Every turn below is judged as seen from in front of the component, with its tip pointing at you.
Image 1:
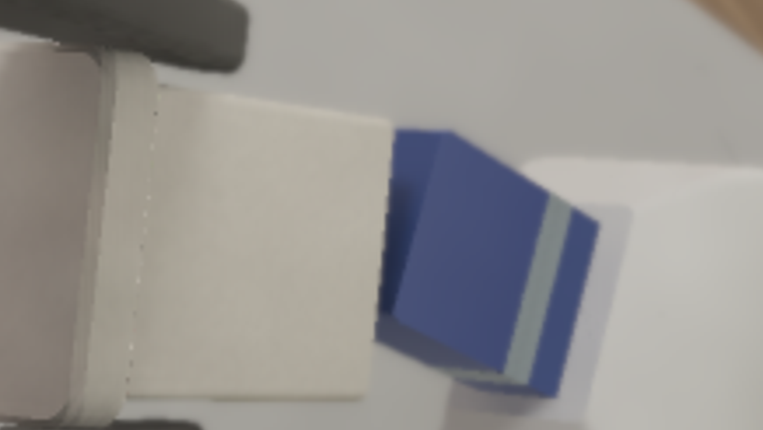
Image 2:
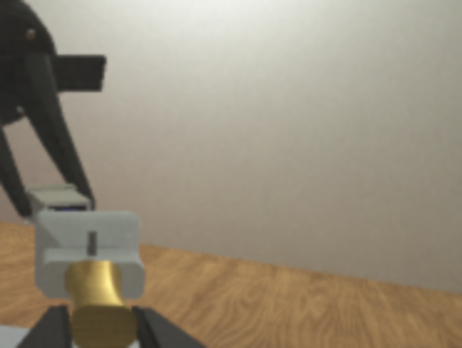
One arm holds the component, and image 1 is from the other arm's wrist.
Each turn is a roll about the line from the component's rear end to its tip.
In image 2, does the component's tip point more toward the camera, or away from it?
Away
